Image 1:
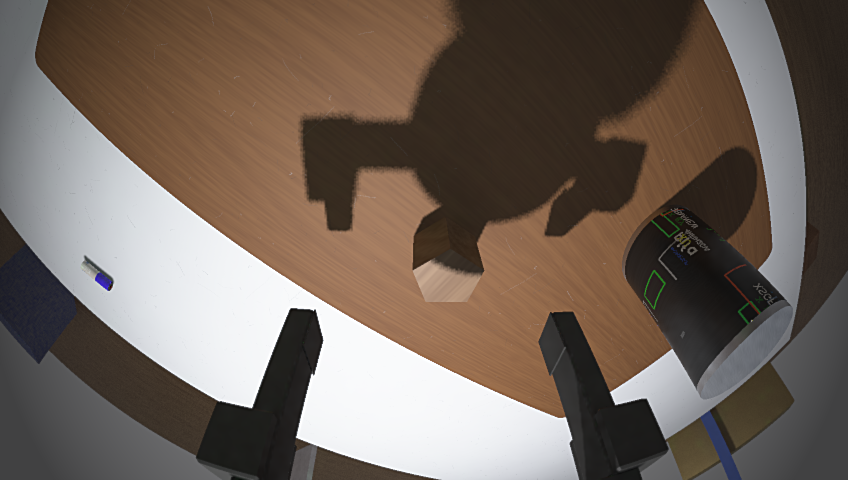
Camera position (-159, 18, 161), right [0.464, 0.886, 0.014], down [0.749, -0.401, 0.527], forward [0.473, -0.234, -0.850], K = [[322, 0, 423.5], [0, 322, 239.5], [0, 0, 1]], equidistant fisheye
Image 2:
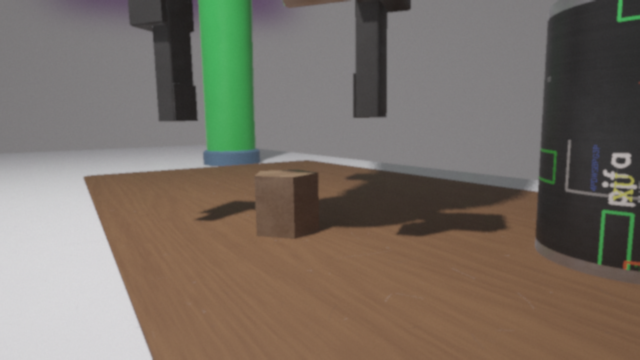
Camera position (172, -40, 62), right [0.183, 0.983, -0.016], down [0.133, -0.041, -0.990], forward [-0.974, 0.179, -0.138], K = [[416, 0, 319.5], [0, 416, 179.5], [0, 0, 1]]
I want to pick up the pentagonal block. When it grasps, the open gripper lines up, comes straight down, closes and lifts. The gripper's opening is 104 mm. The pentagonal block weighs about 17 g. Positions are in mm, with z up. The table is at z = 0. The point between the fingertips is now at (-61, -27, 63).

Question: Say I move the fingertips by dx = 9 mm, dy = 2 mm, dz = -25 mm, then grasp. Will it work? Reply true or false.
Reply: false
